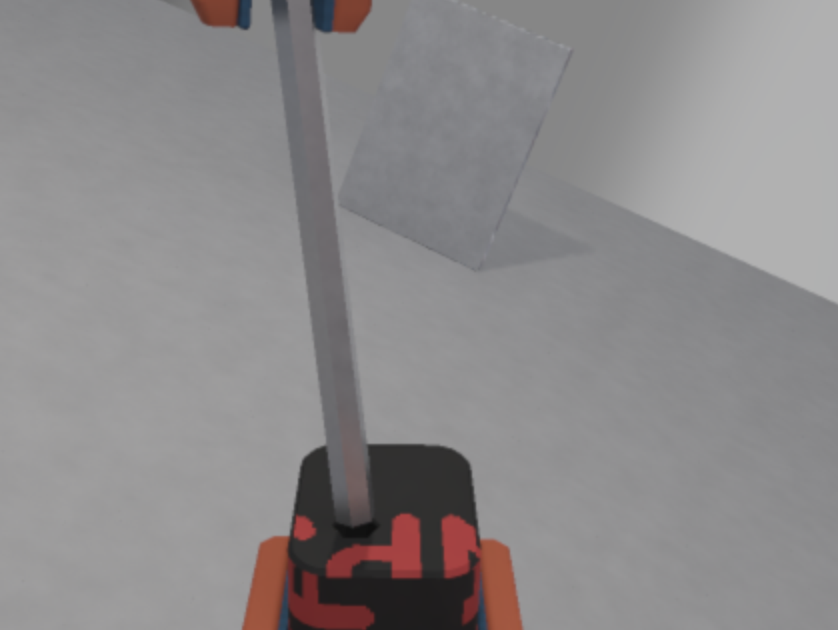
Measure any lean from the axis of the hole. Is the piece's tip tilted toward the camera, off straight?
Yes.

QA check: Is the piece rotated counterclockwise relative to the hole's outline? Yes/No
Yes

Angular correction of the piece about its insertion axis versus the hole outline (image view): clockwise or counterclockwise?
clockwise

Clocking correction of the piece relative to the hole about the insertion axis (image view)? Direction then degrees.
CW 22 deg

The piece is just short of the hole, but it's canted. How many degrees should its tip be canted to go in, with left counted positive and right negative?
+7°

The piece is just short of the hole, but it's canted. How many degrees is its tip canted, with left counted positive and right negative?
-7°
